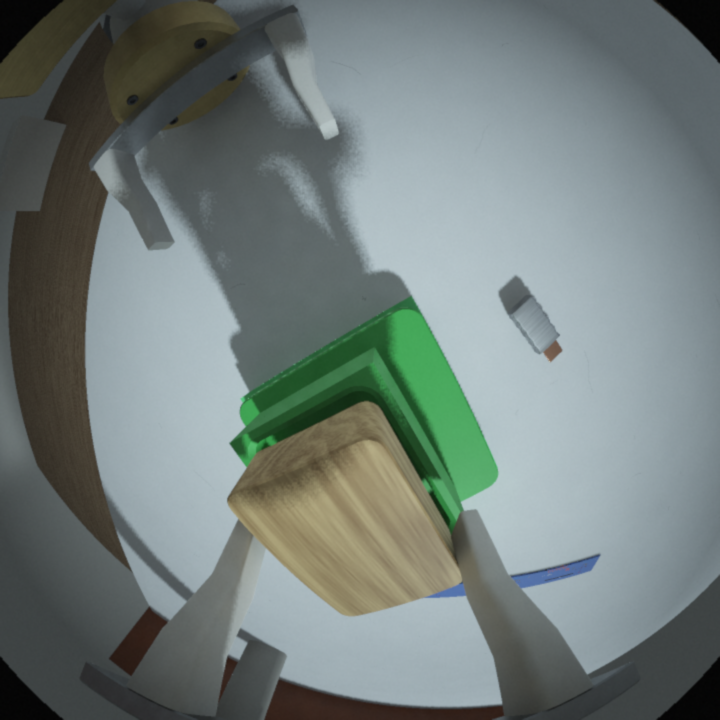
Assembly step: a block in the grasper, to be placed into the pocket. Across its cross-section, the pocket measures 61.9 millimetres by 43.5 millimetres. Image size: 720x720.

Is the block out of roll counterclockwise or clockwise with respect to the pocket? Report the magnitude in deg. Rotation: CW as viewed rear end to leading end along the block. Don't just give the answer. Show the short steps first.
Across its leading end, its midline runs from (304, 524) to (418, 479)
Matched to the pocket, that would run from (305, 526) to (417, 477)
So it's rolled about 2° clockwise
Final answer: Clockwise, 2°
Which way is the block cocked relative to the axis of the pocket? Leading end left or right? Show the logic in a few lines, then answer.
Leading end at (358, 505)
20 mm back along its center line: (357, 553)
If it were straight, that would be at (352, 553)
The difference has a component of 4.5 px right
At about 4.01 px/mm, that's 4.5 / 4.01 = 1.1 mm
Its rear end leans asin(1.1 / 20) = 3° that way, so its leading end points left
Final answer: Left
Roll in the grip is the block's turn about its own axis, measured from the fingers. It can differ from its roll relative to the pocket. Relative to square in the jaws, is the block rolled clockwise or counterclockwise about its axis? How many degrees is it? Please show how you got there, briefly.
Across its leading end, its midline runs from (304, 524) to (418, 479)
Square in the fingers, that would run from (293, 502) to (423, 503)
So it's rolled about 29° counterclockwise
Final answer: Counterclockwise, 29°
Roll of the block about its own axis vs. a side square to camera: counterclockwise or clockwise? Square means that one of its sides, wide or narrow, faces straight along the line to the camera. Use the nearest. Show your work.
Across its leading end, its midline runs from (304, 524) to (418, 479)
Square to the camera, that would run from (293, 501) to (423, 504)
So it's rolled about 29° counterclockwise
Final answer: Counterclockwise
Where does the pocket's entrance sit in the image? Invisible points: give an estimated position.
(356, 498)
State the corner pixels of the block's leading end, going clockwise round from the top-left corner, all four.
(250, 456), (372, 397), (450, 535), (348, 572)
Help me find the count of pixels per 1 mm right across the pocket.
3.2
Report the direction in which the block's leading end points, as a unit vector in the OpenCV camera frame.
[0.01, -0.20, 0.98]
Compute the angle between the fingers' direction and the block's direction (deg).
11°
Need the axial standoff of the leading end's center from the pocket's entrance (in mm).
3.4 mm
